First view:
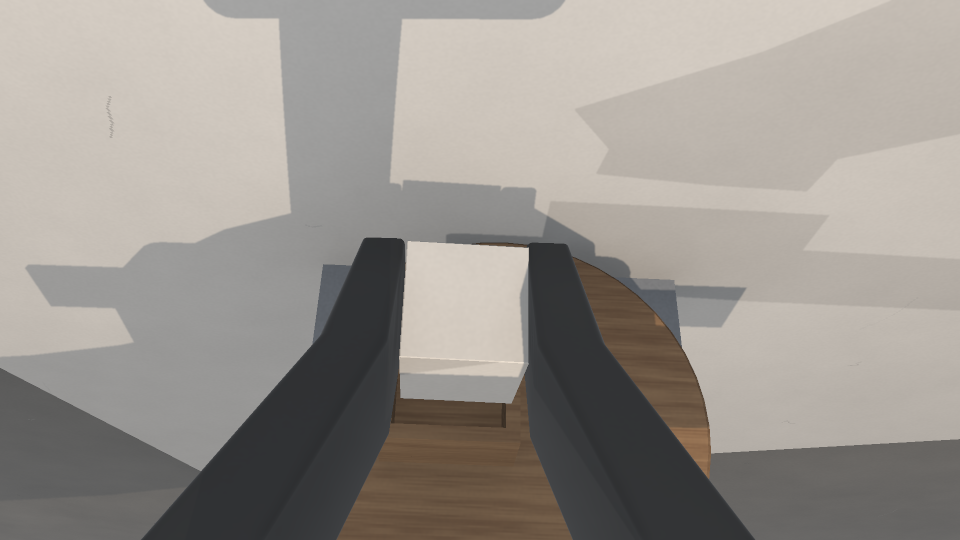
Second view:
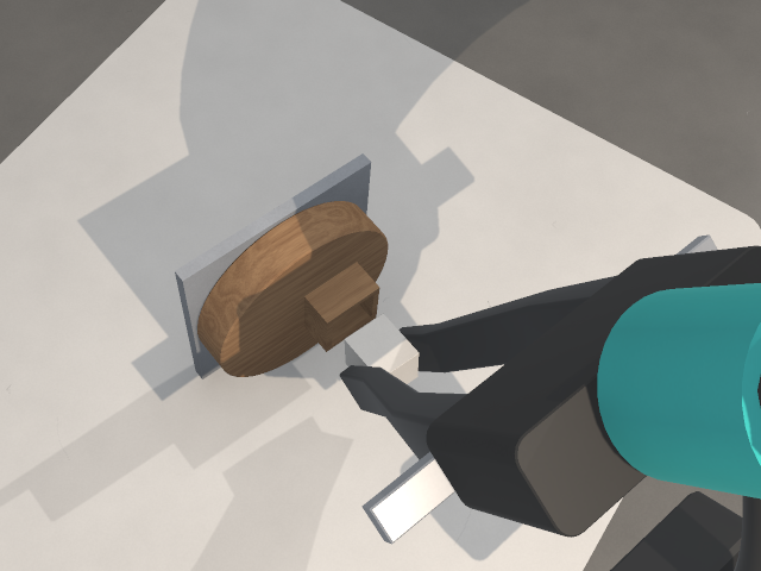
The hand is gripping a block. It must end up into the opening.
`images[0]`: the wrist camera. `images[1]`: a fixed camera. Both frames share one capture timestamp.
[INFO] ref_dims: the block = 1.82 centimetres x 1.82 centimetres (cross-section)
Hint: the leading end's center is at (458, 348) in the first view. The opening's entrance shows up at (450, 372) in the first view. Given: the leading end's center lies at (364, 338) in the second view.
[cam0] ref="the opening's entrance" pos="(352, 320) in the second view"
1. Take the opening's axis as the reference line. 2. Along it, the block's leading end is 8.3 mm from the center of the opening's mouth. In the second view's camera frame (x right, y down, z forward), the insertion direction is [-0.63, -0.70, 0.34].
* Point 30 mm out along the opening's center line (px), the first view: (455, 291)
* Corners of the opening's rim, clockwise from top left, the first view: (398, 320), (506, 324), (505, 427), (391, 423)
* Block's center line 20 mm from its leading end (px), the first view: (465, 303)
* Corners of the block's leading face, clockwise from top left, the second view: (344, 339), (383, 313), (383, 338), (345, 363)
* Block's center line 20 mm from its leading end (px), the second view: (396, 375)
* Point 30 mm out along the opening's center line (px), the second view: (402, 377)
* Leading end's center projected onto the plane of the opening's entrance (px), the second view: (350, 322)
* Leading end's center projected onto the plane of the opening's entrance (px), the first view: (456, 367)
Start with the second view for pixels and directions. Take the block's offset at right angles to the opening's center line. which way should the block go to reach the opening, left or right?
right
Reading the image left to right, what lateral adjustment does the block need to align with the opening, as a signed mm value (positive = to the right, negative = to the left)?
+1.3 mm
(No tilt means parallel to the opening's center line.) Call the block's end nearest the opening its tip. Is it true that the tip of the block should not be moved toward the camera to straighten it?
No
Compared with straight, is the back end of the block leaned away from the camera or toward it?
Toward the camera
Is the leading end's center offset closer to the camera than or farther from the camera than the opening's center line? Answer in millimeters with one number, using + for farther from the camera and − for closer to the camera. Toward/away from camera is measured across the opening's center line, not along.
0.5
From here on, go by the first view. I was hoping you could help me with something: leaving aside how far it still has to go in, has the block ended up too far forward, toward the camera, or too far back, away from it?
back
